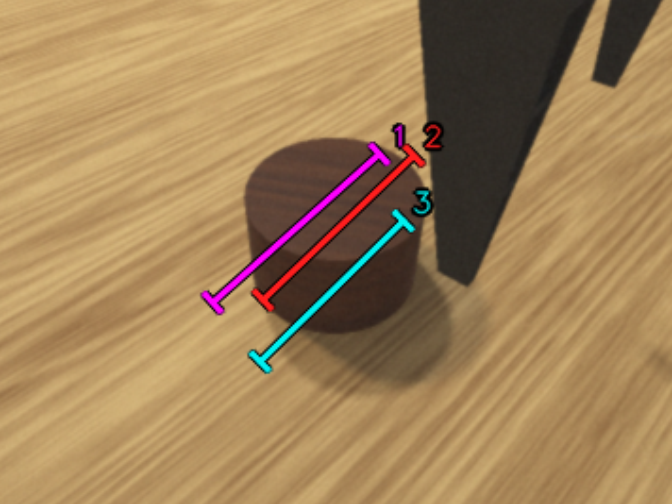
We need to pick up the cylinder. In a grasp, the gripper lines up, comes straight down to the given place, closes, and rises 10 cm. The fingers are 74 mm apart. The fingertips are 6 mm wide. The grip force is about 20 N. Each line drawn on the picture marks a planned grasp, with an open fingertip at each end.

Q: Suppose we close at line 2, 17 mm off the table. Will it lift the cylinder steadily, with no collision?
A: Yes.
